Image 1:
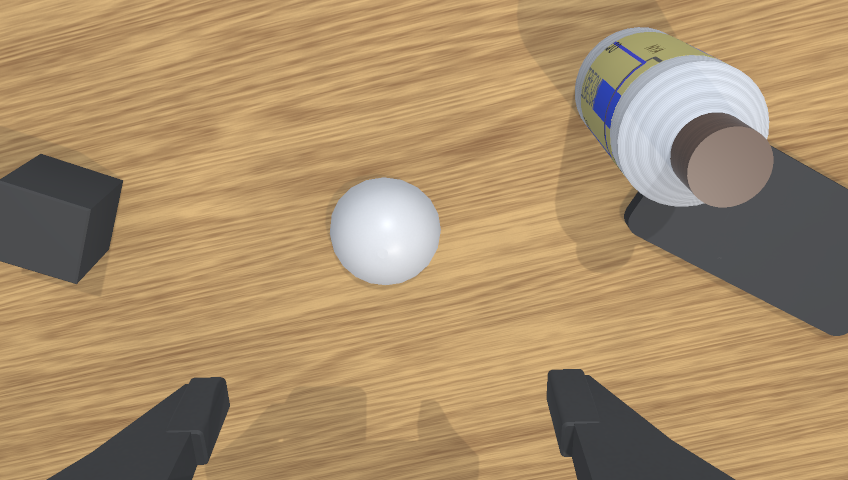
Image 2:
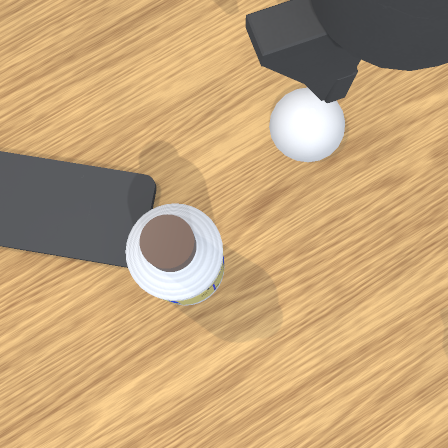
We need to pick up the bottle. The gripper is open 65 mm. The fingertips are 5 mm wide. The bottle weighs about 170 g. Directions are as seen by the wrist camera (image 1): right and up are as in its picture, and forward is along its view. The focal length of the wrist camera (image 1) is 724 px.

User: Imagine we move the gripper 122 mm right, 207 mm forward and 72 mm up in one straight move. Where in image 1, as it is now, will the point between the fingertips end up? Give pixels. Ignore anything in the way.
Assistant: [657, 154]

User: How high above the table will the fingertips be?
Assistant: 6 mm

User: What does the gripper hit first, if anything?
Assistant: The bottle

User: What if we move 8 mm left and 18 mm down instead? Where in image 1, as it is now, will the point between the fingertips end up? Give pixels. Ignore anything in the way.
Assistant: [346, 474]

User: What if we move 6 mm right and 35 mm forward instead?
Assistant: [417, 360]

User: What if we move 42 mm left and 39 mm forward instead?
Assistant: [232, 357]

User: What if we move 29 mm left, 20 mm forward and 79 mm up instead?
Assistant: [267, 31]

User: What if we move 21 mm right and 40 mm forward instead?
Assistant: [477, 356]

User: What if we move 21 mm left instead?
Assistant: [286, 388]

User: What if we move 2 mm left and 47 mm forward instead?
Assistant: [389, 352]

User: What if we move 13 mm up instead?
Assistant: [387, 324]
